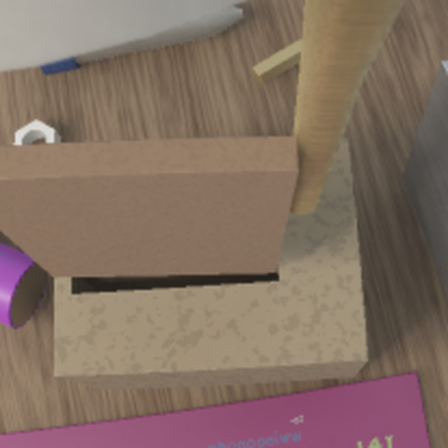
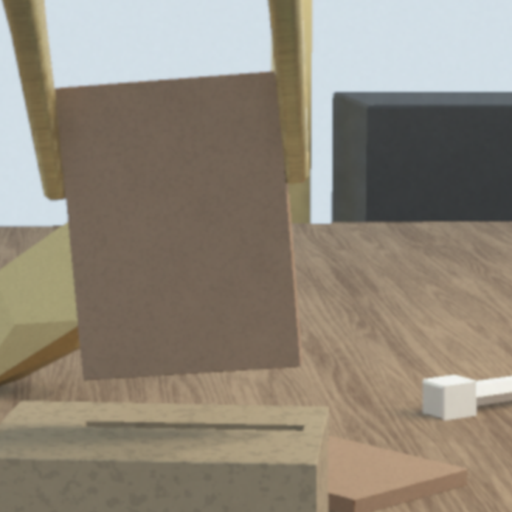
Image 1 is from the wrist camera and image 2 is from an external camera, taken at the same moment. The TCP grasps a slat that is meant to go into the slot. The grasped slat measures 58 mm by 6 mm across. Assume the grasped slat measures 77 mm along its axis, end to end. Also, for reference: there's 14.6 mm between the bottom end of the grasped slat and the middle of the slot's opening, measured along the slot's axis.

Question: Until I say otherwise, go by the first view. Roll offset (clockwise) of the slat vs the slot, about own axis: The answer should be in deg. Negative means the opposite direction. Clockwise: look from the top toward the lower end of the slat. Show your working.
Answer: Across its lower end, its midline runs from (54, 266) to (275, 261)
Matched to the slot, that would run from (54, 269) to (275, 259)
So it's rolled about 1° clockwise
Answer: 1
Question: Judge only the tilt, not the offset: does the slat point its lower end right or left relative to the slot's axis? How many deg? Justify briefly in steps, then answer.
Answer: Lower end at (163, 264)
50 mm back along its center line: (138, 207)
If it were straight, that would be at (116, 206)
The difference has a component of 21.5 px right
At about 4.97 px/mm, that's 21.5 / 4.97 = 4.3 mm
Its top leans asin(4.3 / 50) = 5° that way, so its lower end points left
Answer: 5° left
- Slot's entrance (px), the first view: (172, 276)
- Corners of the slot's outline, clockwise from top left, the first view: (71, 270), (277, 256), (279, 281), (71, 294)
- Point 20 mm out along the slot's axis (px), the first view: (158, 259)
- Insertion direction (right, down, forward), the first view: [0.09, 0.24, 0.97]
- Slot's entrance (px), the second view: (193, 425)
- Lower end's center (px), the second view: (193, 371)
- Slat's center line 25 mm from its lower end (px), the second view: (184, 278)
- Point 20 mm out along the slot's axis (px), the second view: (193, 352)
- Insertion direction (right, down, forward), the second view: [-0.01, 0.99, 0.14]
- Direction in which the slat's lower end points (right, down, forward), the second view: [0.08, 0.99, 0.13]
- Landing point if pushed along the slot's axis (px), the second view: (193, 425)
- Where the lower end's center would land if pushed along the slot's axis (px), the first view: (172, 276)
